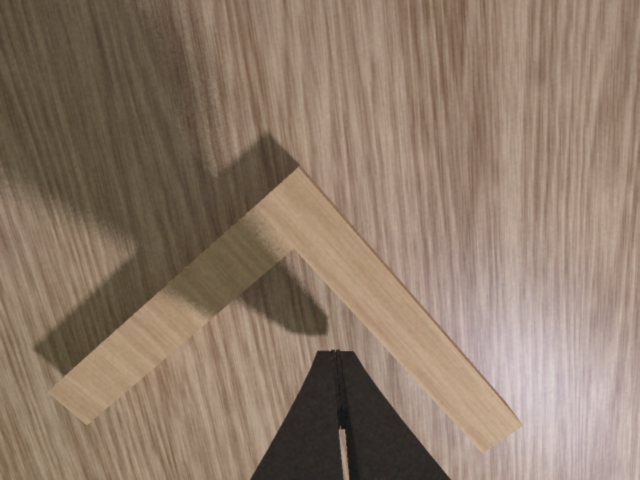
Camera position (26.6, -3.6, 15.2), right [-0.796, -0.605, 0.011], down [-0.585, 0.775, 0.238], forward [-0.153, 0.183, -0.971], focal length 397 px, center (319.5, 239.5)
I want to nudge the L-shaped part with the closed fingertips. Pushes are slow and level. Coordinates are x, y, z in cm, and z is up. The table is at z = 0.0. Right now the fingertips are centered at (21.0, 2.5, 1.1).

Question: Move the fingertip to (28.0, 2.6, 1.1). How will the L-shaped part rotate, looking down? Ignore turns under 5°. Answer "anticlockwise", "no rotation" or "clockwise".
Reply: no rotation

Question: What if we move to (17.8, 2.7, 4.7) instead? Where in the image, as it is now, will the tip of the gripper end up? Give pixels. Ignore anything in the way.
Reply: (418, 475)
